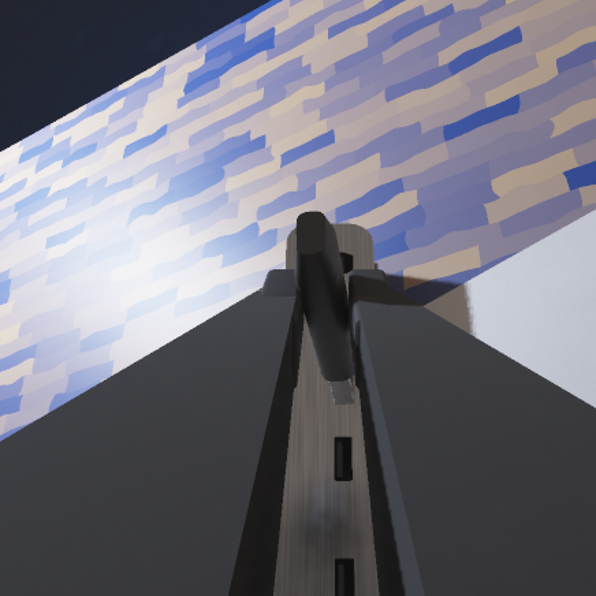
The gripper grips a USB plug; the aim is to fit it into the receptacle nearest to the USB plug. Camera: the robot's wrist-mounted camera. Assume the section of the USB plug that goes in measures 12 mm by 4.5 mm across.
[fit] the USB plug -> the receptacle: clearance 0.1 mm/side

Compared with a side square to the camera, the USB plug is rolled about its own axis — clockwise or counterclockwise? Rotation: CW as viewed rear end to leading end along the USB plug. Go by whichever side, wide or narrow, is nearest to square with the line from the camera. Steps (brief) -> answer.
Across its leading end, its midline runs from (334, 381) to (354, 380)
Square to the camera, that would run from (334, 383) to (354, 379)
So it's rolled about 11° clockwise
So: clockwise
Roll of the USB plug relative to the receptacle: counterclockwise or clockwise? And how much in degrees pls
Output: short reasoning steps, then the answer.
Across its leading end, its midline runs from (334, 381) to (354, 380)
Matched to the receptacle, that would run from (334, 381) to (354, 380)
So it's rolled about 0°
So: 0 degrees
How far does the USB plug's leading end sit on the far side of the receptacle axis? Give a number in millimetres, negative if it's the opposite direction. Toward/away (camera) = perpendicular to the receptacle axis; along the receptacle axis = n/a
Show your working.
Leading end at (344, 381), receptacle at (343, 458)
Gap along the axis ≈ 37.0 mm
Pushed straight in, it lands at (341, 446)
Its miss has a component of 11.9 px away from the camera
Scale that way ≈ 3.58 px/mm
Offset = 11.9 / 3.58 = 3.3 mm
So: 3.3
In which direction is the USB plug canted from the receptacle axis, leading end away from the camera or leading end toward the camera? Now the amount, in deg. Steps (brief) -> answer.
If it were straight, the USB plug would be seen about 28° from end-on
It's seen about 30° from end-on
Its rear end leans 30 - 28 = 2° away from the camera, so its leading end points toward the camera
So: toward, 2 degrees
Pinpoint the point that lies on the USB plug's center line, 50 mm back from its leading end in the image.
(312, 241)
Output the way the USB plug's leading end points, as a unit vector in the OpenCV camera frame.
[0.13, 0.60, 0.79]
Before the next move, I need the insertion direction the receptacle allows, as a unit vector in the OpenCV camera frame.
[0.00, 0.58, 0.82]
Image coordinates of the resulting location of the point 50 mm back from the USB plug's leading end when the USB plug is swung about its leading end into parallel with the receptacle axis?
(349, 248)
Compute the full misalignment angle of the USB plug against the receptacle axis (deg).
8 degrees
